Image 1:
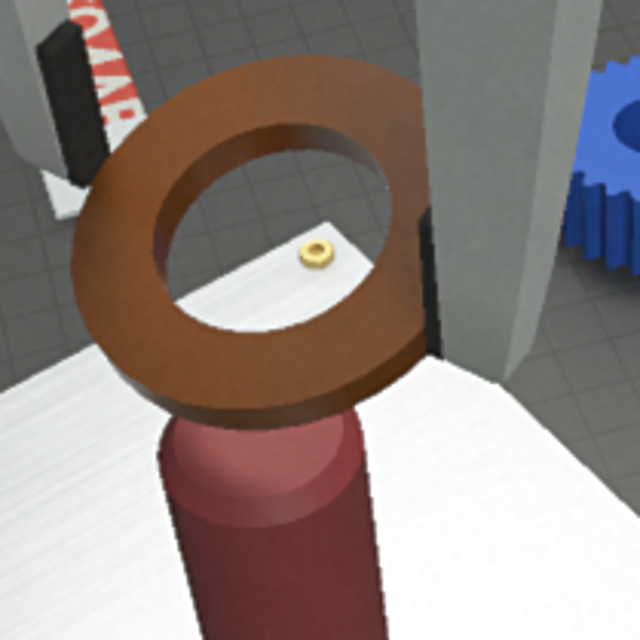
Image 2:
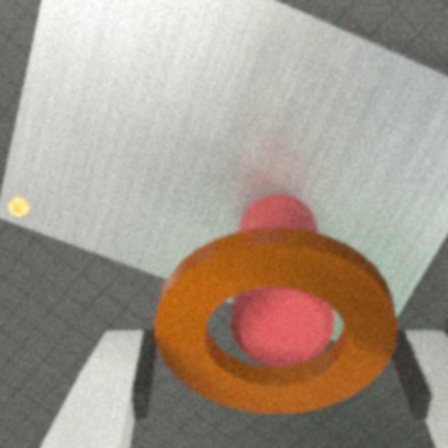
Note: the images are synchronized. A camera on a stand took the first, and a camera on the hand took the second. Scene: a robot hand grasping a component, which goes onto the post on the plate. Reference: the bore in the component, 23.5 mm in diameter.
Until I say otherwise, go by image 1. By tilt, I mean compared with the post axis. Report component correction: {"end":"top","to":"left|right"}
{"end":"top","to":"right"}
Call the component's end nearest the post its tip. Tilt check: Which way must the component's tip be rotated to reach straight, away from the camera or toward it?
The tip must be rotated 11° toward the camera.
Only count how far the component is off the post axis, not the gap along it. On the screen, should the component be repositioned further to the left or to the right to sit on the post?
It should be repositioned further to the left.
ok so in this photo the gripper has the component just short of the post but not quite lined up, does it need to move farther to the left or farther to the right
farther to the left
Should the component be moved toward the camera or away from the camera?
toward the camera
